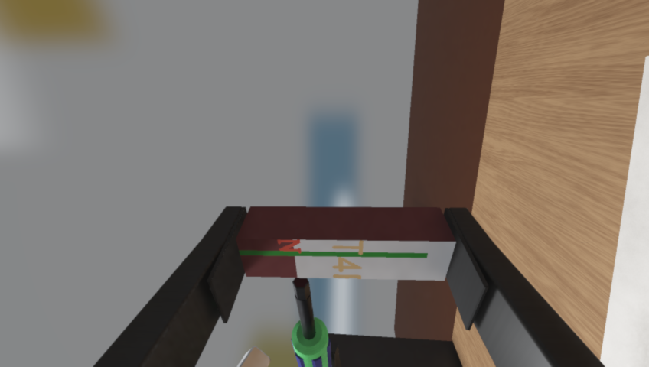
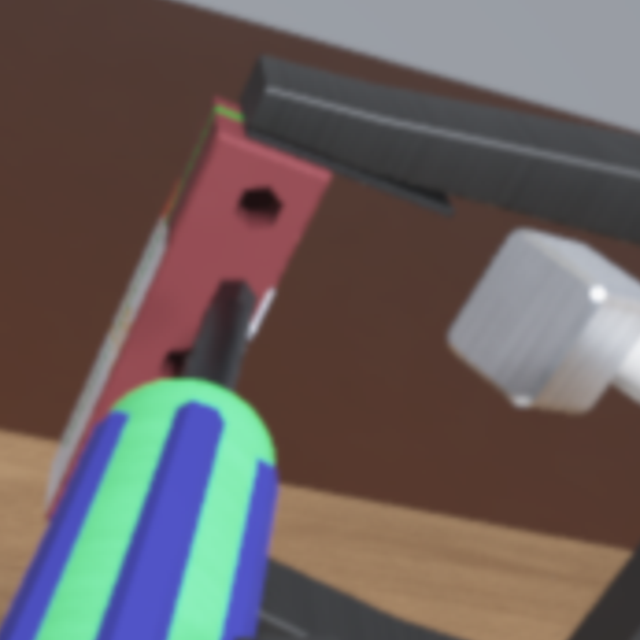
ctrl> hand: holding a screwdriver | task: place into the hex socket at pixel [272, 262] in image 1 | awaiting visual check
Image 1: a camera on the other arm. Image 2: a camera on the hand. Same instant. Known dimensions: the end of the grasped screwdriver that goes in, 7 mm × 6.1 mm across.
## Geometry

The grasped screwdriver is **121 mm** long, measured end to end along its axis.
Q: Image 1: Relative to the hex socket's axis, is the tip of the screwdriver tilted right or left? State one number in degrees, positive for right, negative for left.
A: -2
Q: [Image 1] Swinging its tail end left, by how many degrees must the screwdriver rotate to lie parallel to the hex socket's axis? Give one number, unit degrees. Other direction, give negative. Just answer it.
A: +2
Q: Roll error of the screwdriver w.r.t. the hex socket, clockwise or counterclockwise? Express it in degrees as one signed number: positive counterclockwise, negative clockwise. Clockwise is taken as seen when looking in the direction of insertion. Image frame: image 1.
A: -2
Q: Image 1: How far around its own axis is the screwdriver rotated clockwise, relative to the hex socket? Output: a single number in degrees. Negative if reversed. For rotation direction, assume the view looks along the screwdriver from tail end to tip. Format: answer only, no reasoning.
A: +2
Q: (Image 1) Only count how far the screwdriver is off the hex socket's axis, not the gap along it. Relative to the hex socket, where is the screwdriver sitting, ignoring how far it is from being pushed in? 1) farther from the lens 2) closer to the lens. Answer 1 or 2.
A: 2
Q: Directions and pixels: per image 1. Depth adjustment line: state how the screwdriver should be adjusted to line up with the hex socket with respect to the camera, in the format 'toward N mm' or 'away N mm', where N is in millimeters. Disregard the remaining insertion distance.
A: away 3.4 mm
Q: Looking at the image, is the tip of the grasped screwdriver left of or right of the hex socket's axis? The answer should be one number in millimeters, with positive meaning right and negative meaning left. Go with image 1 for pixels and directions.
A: +9.9
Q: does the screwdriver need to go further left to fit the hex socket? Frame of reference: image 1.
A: yes
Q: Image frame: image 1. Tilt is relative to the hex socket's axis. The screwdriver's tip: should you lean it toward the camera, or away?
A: away
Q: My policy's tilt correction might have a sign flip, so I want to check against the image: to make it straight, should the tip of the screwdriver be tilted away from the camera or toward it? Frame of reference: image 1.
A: The tip should be tilted away from the camera.
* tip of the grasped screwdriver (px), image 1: [300, 281]
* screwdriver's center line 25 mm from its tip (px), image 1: [305, 308]
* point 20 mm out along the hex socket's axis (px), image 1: [278, 293]
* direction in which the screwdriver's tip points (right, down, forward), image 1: [-0.03, -0.75, -0.66]
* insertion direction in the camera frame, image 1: [-0.03, -0.84, -0.54]
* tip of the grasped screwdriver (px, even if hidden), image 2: [234, 298]
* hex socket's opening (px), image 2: [258, 208]
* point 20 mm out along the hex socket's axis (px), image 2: [265, 257]
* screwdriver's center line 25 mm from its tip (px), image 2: [214, 360]
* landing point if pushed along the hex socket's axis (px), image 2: [231, 270]
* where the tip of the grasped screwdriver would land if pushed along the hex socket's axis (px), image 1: [298, 263]
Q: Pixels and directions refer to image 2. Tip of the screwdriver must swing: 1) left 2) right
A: 1
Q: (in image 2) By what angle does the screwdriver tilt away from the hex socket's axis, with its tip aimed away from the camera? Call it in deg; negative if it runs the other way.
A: +5
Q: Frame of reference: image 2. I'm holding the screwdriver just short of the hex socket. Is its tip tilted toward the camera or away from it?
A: Away from the camera.
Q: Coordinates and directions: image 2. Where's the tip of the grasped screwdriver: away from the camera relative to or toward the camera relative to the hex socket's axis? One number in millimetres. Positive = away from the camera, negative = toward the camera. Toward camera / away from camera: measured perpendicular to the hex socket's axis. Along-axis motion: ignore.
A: +9.2
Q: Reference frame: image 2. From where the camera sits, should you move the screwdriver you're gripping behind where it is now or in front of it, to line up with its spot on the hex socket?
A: In front
